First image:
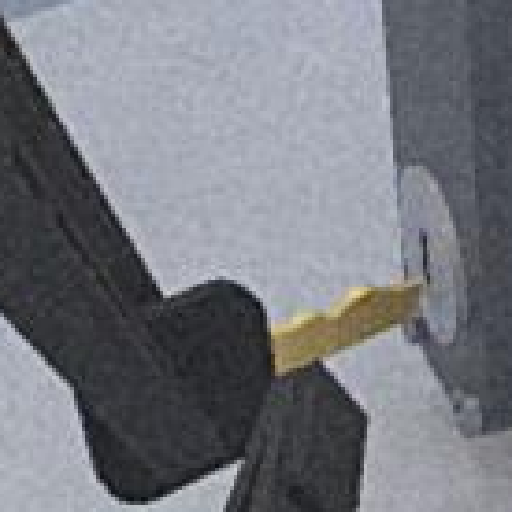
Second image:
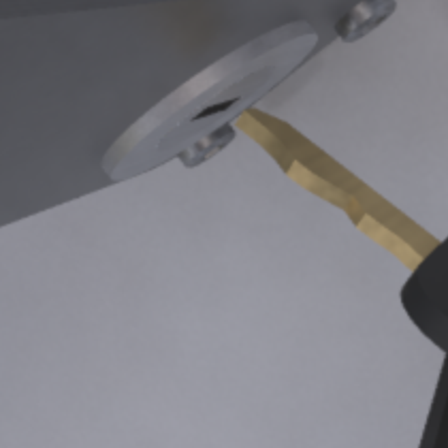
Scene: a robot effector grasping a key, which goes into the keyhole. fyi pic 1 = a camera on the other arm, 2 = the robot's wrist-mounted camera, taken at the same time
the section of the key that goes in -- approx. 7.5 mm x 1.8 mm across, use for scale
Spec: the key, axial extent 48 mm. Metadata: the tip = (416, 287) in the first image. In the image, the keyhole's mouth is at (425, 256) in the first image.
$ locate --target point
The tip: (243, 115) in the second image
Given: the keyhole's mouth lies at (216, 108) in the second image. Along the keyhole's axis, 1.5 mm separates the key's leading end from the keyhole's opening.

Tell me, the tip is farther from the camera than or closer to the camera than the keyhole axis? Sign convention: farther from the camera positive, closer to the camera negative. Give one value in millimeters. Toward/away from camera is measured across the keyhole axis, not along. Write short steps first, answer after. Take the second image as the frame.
The second image: tip at (243, 115), keyhole at (216, 108)
The first image: tip at (416, 287), keyhole at (425, 256)
Let g be the gap along the axis, d the offset away from the second image's camera, and s the offset to the right in the second image
s ≈ 1.7 mm
In the second image it looks 2.0 mm out along the axis: 0.99 g + 0.14 d = 2.0
In the first image it looks 3.7 mm across the axis (down is positive): 0.55 d + 0.83 s = 3.7
Solving: g = 1.4 mm, d = 4.2 mm
=> 4.2

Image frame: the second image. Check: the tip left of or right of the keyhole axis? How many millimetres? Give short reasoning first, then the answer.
Tip at (243, 115), keyhole at (216, 108)
Gap along the axis ≈ 1.5 mm
Pushed straight in, it lands at (234, 103)
Its miss has a component of 17.6 px right
Scale that way ≈ 10.45 px/mm
Offset = 17.6 / 10.45 = 1.7 mm
=> 1.7 mm right

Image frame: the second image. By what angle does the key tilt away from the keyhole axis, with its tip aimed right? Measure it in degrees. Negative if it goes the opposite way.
-16

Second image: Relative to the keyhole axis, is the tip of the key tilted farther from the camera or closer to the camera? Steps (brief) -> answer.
If it were straight, the key would be seen about 83° from end-on
It's seen about 76° from end-on
Its tail end leans 83 - 76 = 7° closer to the camera, so its tip points farther from the camera
=> Farther

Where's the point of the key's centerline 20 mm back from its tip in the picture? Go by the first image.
(287, 345)

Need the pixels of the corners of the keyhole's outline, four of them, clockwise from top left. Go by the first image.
(420, 225), (426, 233), (430, 287), (424, 278)

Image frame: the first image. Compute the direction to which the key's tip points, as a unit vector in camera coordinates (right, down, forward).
[0.78, -0.38, 0.50]

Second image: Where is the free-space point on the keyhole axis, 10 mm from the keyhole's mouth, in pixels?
(281, 195)

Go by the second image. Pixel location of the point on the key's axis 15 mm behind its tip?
(366, 210)

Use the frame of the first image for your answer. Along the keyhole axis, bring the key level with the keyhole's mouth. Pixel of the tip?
(427, 285)

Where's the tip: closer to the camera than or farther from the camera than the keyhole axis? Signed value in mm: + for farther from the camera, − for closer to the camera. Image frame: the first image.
2.6

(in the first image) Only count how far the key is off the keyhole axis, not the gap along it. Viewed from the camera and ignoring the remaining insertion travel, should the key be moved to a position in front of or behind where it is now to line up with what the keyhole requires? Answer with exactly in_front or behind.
in_front
